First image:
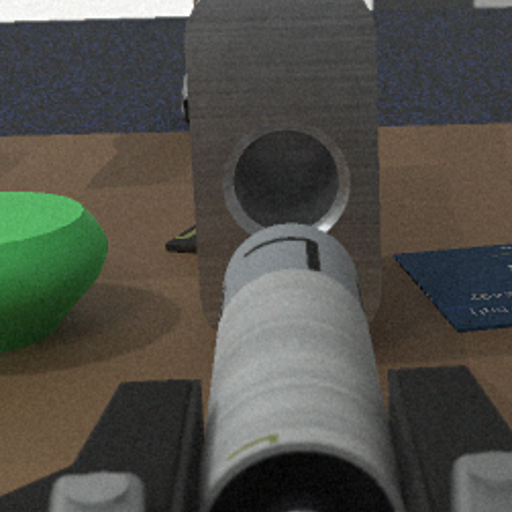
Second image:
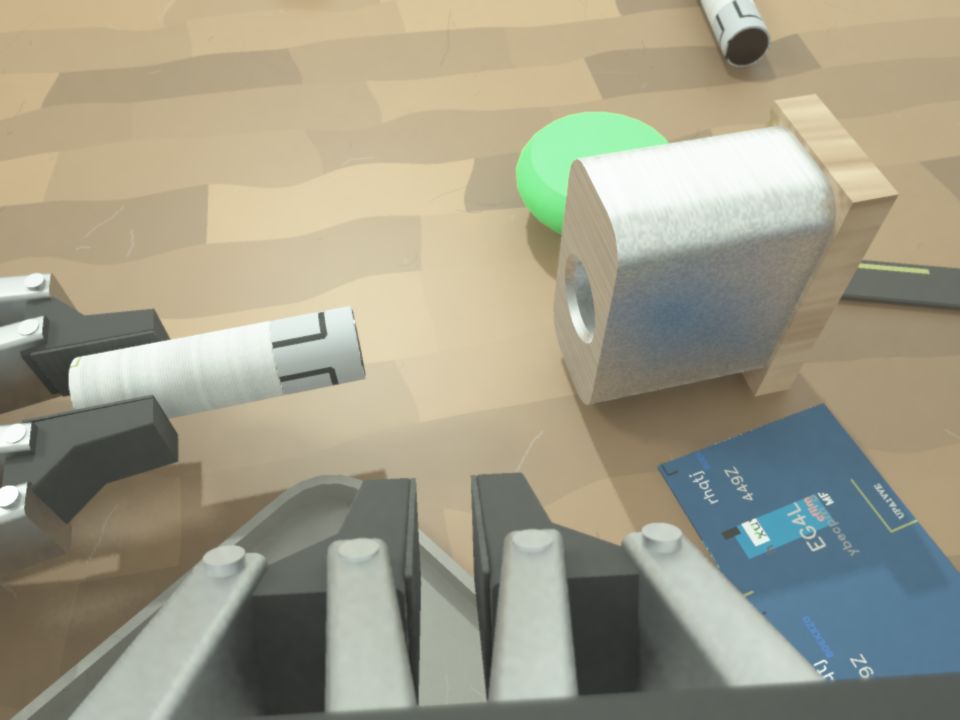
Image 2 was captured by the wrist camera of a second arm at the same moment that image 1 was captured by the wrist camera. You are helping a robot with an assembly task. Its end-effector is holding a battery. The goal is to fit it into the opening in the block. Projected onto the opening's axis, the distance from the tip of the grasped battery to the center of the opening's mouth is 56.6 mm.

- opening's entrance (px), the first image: (286, 183)
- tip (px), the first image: (291, 287)
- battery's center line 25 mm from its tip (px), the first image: (294, 357)
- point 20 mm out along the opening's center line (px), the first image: (288, 212)
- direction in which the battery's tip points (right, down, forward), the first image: [-0.06, -0.25, 0.97]
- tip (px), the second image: (359, 342)
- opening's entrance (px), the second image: (579, 298)
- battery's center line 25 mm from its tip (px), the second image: (256, 362)
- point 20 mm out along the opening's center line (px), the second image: (503, 313)
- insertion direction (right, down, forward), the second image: [0.97, -0.19, 0.14]
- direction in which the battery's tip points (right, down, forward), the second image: [0.97, -0.20, 0.13]
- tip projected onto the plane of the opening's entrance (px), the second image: (578, 300)
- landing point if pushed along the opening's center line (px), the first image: (285, 188)

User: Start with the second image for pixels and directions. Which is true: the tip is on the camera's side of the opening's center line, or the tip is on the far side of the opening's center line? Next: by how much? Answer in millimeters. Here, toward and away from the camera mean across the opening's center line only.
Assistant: 0.8 mm to the far side

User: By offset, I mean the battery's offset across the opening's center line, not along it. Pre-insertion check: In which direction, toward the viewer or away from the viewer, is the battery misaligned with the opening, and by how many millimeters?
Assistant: Away from the viewer, 0.8 mm

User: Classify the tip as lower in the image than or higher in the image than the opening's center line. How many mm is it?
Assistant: 0.4 mm lower

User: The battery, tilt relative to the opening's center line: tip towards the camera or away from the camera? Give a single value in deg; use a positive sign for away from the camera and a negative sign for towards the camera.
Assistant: -0.7

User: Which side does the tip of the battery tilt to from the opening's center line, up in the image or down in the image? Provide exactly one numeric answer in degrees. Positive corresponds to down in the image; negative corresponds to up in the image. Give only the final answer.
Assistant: -0.3
